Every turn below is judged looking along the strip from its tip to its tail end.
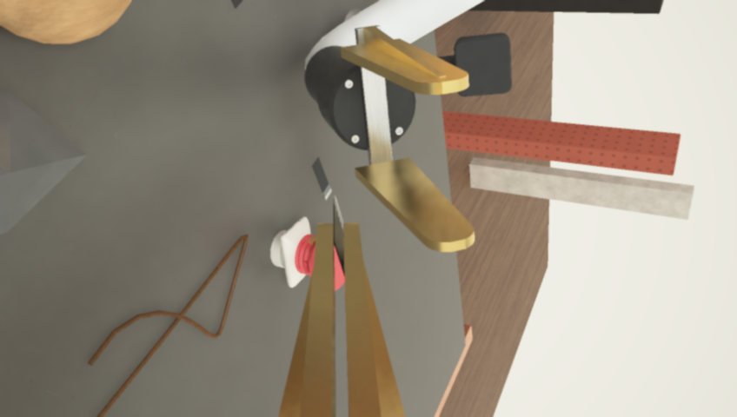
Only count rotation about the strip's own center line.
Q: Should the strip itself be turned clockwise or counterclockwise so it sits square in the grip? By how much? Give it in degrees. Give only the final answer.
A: Counterclockwise, 14.5°
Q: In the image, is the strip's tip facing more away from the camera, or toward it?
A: Away
